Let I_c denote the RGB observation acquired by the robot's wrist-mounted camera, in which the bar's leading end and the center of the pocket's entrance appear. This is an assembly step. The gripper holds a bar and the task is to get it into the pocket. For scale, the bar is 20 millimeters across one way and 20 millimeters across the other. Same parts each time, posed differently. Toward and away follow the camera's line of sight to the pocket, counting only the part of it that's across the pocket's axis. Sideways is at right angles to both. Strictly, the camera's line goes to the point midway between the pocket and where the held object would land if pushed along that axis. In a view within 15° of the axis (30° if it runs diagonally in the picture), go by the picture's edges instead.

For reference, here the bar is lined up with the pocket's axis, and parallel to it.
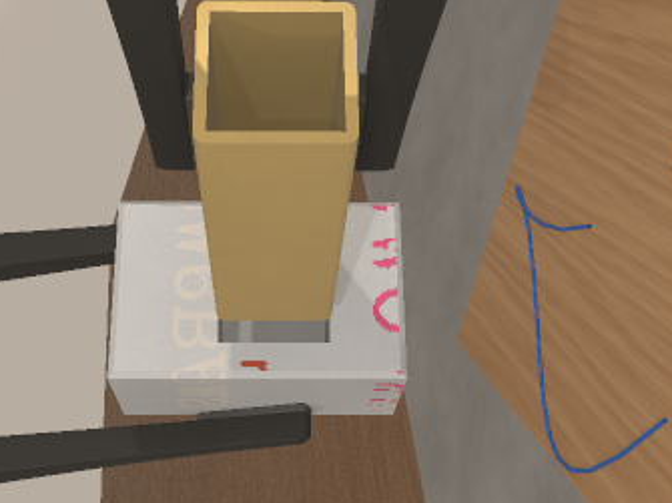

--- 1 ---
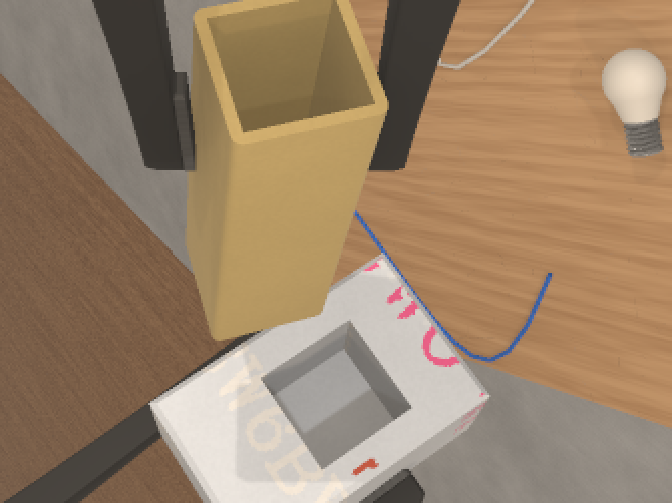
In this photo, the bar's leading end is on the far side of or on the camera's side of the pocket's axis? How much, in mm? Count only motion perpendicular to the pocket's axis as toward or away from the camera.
far side, 13.9 mm

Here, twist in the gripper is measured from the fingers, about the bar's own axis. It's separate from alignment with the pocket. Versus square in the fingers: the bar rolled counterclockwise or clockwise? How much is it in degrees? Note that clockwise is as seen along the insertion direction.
counterclockwise, 17°

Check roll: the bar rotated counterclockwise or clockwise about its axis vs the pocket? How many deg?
clockwise, 17°
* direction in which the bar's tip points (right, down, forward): [-0.10, 0.47, 0.88]

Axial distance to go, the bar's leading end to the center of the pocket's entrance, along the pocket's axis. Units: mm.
Hard to tell from nearly end-on: probably 2 to 26 mm. A look from the side would help.

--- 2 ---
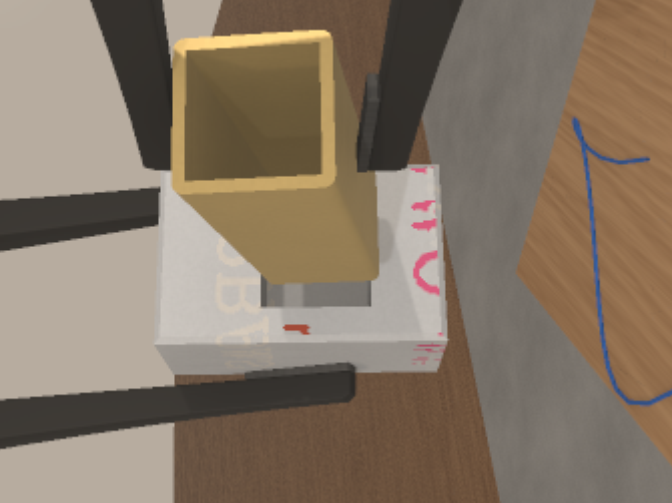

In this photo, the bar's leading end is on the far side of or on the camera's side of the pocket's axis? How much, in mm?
far side, 0.9 mm

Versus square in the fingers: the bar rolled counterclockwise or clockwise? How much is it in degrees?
counterclockwise, 1°

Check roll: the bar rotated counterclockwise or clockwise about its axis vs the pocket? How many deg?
0°
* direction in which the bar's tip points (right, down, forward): [0.13, 0.26, 0.96]
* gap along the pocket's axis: 13.1 mm

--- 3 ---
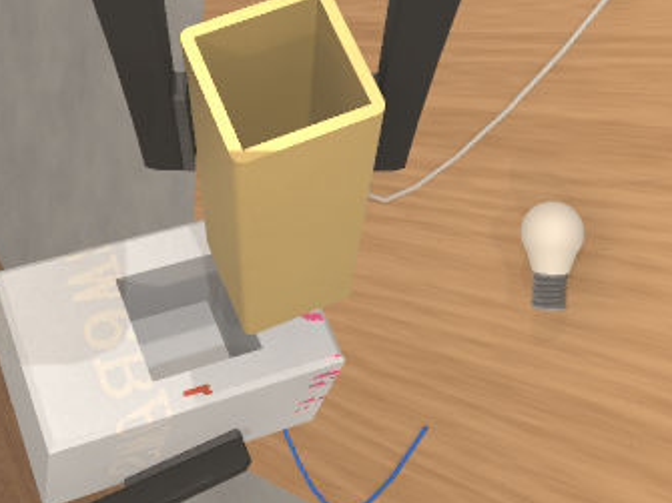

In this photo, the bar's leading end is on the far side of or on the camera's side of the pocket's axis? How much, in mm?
far side, 9.6 mm

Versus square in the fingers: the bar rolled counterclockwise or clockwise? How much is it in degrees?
counterclockwise, 22°

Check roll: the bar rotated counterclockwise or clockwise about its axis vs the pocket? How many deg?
counterclockwise, 1°
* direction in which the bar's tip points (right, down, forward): [-0.03, 0.43, 0.90]
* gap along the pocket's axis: 9.3 mm

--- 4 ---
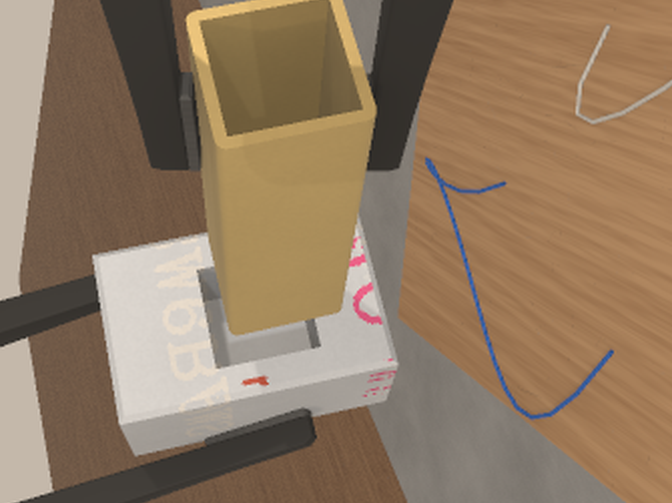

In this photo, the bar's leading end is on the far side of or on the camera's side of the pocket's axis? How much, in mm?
camera's side, 1.7 mm

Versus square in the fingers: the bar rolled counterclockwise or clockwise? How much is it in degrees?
counterclockwise, 13°

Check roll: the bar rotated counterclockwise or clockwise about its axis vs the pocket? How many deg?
counterclockwise, 1°
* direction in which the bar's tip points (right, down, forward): [-0.04, 0.45, 0.89]
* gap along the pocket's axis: 25.1 mm

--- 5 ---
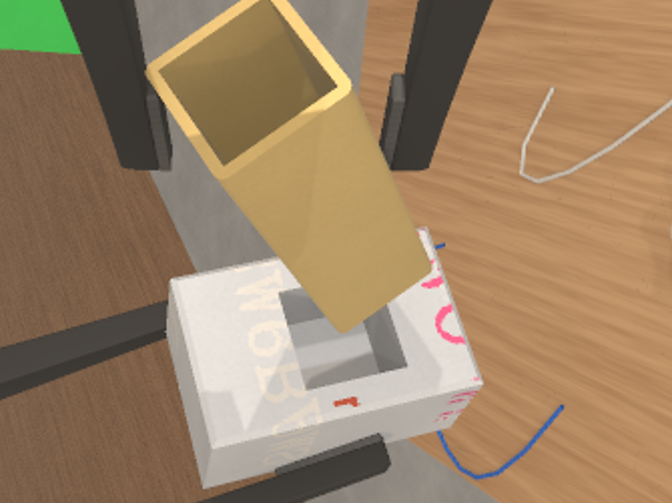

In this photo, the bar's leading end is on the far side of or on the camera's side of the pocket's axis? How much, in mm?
far side, 1.7 mm

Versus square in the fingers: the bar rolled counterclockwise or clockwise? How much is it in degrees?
counterclockwise, 32°

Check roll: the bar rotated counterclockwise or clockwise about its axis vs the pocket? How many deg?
counterclockwise, 17°
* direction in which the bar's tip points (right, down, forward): [0.23, 0.40, 0.89]
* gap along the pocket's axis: 26.9 mm

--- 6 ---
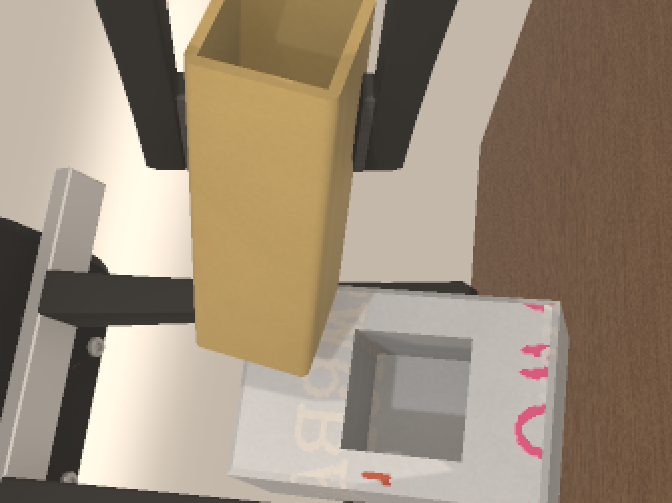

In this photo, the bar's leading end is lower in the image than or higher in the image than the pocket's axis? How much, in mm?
higher, 13.6 mm

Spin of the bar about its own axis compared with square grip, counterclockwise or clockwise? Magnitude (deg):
clockwise, 18°

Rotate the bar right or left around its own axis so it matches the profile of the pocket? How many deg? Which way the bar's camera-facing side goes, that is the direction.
right, 7°
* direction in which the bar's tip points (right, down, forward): [-0.05, 0.62, 0.78]

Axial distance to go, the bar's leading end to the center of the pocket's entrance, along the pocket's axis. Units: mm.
Hard to tell from nearly end-on: probably 0 to 10 mm. A look from the side would help.

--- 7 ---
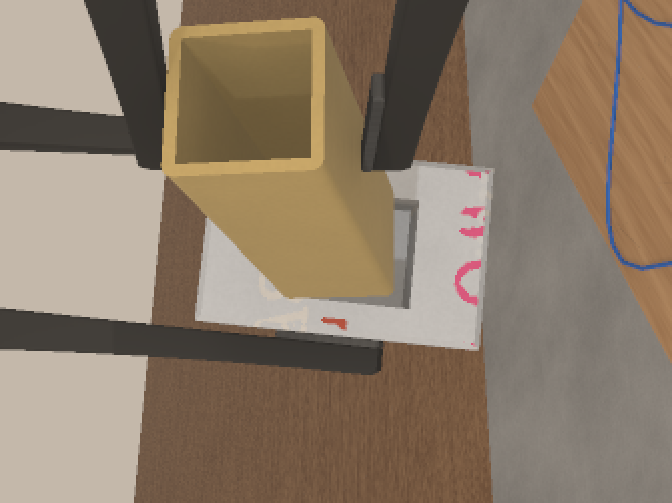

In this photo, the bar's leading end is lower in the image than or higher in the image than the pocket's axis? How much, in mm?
higher, 0.2 mm

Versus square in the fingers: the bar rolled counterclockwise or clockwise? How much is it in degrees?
clockwise, 1°

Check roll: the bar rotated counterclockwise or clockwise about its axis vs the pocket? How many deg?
counterclockwise, 6°
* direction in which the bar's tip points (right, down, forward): [0.19, 0.32, 0.93]

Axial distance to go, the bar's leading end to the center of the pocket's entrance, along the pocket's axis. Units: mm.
Hard to tell from nearly end-on: probably 0 to 18 mm. A look from the side would help.
